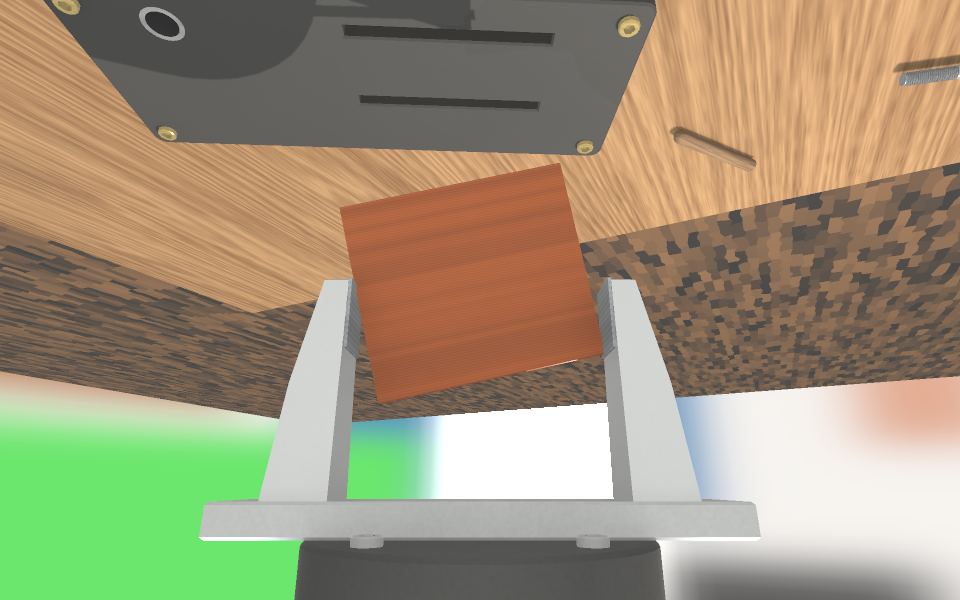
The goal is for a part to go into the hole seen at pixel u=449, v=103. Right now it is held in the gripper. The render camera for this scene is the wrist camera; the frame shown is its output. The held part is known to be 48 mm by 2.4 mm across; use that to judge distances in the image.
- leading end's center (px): [450, 186]
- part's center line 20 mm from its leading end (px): [470, 276]
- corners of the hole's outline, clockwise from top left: [358, 96], [538, 102], [537, 110], [360, 104]
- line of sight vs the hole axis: 49°
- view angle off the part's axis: 73°
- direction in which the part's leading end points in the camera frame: [-0.21, -0.97, 0.09]
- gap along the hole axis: 38 mm
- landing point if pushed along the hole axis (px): [455, 50]
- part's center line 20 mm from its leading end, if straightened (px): [448, 271]
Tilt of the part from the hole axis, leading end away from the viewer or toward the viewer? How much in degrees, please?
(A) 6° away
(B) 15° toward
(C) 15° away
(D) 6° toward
B
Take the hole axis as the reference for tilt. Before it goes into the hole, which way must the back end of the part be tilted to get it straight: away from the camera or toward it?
The back end must be tilted 15° toward the camera.
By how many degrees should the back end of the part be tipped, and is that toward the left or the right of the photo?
14°, toward the left.
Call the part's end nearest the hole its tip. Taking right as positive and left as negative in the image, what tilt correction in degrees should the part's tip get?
14°
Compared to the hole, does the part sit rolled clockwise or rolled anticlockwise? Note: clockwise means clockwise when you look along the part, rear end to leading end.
anticlockwise
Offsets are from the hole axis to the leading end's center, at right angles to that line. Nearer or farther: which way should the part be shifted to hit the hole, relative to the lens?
Farther
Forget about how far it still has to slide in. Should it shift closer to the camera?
No
